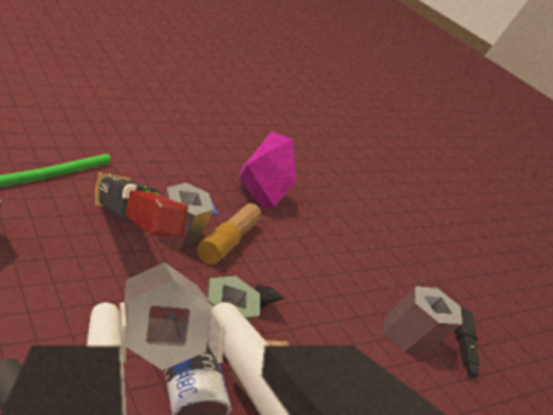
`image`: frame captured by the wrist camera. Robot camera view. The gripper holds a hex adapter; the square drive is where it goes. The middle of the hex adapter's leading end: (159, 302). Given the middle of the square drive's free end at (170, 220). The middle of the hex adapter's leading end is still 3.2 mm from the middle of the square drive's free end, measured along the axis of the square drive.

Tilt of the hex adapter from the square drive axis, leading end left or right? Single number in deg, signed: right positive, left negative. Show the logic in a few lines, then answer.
Leading end at (159, 302)
20 mm back along its center line: (165, 318)
If it were straight, that would be at (173, 319)
The difference has a component of 8.4 px left
At about 2.85 px/mm, that's 8.4 / 2.85 = 2.9 mm
Its tail end leans asin(2.9 / 20) = 8° that way, so its leading end points right
=> +8

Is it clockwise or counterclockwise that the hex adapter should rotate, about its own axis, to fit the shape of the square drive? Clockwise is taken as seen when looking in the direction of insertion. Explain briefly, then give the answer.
Across its leading end, its midline runs from (124, 299) to (194, 305)
Matched to the square drive, that would run from (124, 297) to (193, 307)
So it's rolled about 4° counterclockwise
=> Clockwise

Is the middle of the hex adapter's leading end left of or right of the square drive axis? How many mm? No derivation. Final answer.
Left, 4.1 mm

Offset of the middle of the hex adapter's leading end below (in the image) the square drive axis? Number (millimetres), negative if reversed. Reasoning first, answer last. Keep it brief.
Leading end at (159, 302), square drive at (170, 220)
Gap along the axis ≈ 3.2 mm
Pushed straight on, it lands at (157, 299)
Its miss has a component of 79.0 px down in the image
Scale that way ≈ 2.61 px/mm
Offset = 79.0 / 2.61 = 30.3 mm
=> +30.3

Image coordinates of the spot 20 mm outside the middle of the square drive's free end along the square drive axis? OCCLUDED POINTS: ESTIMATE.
(186, 228)

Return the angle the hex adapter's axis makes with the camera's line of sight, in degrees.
17 deg
